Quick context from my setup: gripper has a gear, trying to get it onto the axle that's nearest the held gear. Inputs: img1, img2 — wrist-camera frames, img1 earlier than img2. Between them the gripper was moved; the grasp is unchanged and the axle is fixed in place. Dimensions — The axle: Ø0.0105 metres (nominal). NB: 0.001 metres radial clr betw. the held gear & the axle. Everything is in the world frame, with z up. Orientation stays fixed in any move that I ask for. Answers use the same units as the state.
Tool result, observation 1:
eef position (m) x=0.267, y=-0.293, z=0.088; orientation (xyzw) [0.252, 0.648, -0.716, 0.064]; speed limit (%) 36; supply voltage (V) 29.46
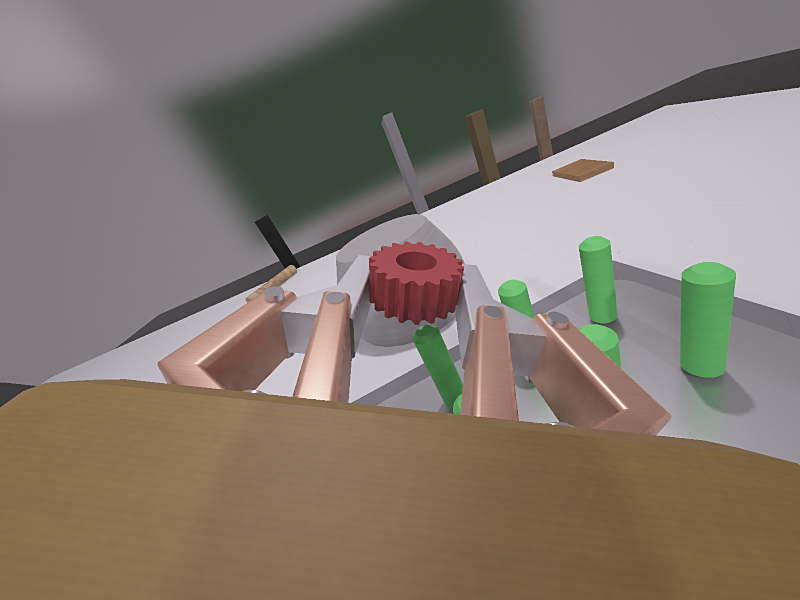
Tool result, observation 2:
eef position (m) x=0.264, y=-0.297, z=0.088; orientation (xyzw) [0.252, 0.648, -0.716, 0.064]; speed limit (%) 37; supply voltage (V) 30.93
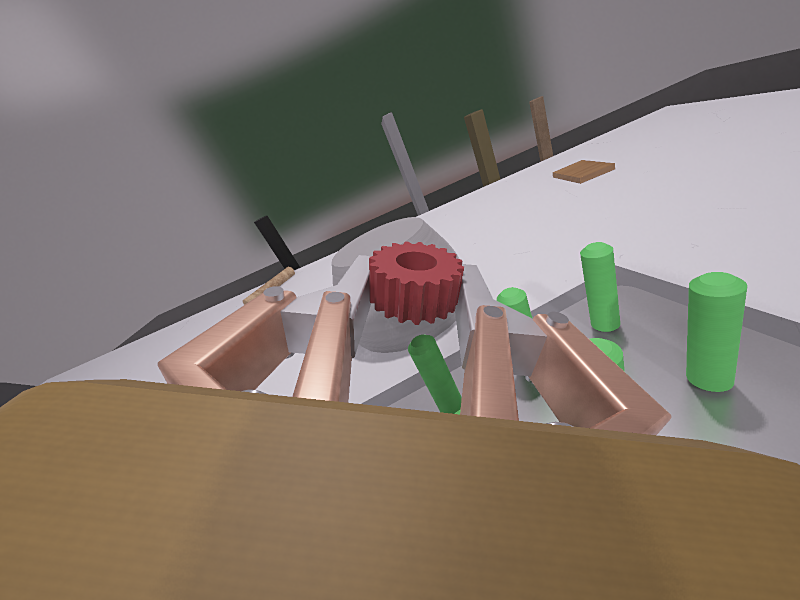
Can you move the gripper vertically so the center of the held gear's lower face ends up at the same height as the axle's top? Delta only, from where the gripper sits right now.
x=0.000, y=0.000, z=-0.018
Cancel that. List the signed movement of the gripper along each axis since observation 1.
x=-0.003, y=-0.004, z=0.000
